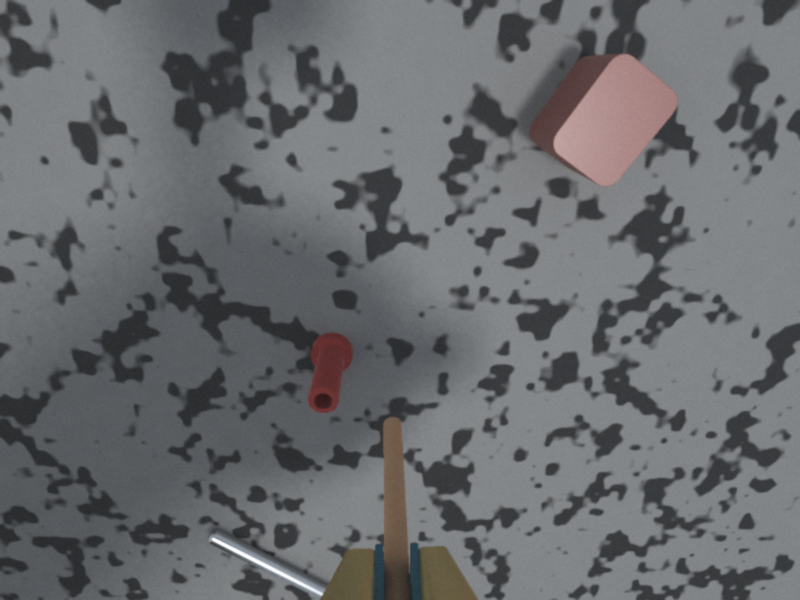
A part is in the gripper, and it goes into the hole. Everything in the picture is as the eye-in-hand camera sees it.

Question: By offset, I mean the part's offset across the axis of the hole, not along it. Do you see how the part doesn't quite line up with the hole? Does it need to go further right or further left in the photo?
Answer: It needs to go further left.

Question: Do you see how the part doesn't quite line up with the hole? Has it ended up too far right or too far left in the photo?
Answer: It's ended up too far right.

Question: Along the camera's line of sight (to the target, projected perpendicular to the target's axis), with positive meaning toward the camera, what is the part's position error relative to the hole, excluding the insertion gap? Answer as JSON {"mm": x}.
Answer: {"mm": 1.8}

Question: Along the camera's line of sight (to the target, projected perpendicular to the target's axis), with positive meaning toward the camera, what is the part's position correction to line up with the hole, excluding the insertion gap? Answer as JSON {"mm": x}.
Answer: {"mm": -1.8}

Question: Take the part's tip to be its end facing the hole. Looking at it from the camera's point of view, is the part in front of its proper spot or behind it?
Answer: front
